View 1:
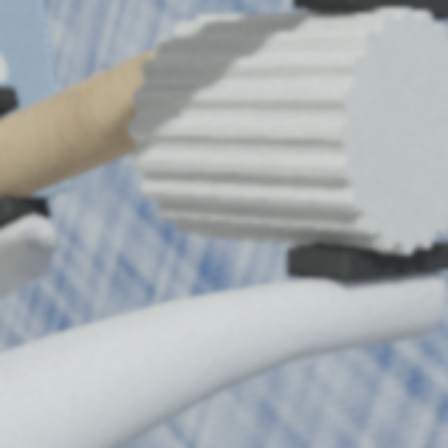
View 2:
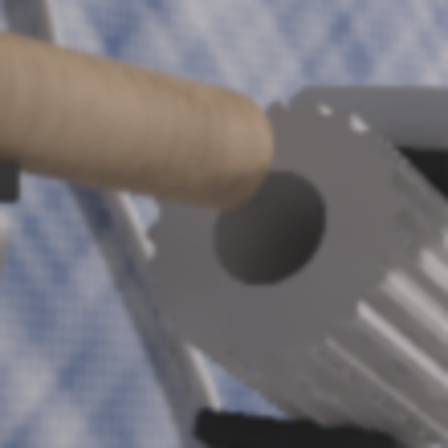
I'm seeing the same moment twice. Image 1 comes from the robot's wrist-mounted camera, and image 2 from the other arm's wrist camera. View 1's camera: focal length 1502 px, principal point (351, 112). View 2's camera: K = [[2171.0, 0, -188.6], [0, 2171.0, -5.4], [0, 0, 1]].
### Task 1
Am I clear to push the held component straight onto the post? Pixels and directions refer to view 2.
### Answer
No. Swing the held component's back end 16.9° up in the image and 3.4° towards the camera, pivoting on its leading end. Move the held component 4.0 mm up in the image and 0.9 mm away from the camera. Then slide it straight on.
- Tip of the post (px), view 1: (160, 94)
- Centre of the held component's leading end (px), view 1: (206, 126)
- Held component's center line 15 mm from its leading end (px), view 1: (362, 129)
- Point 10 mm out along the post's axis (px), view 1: (243, 57)
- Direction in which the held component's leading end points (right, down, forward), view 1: [-0.81, -0.01, 0.59]
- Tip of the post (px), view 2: (221, 149)
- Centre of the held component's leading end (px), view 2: (268, 227)
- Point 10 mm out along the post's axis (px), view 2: (317, 171)
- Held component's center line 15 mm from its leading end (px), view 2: (373, 315)
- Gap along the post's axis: 4.9 mm
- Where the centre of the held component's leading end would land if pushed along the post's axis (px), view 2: (220, 218)
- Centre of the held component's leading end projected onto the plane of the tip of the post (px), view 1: (166, 142)
